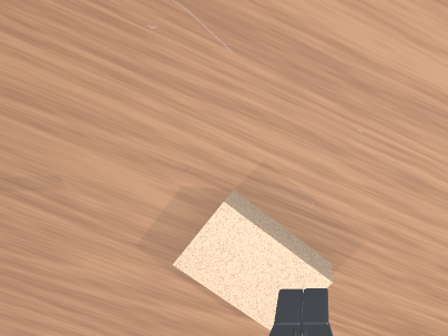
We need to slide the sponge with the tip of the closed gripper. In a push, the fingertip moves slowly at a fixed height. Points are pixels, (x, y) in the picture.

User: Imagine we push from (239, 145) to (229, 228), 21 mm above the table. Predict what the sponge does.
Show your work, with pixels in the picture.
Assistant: In the picture, it goes mostly down.
The center of mass is at (256, 264). Projected to the push's height, it's at (255, 269).
The push's line passes left of the center of mass.
Pushing down, left of the center of mass, turns it counterclockwise.
Answer: It slides, and turns counterclockwise by about 10° (seen from above).
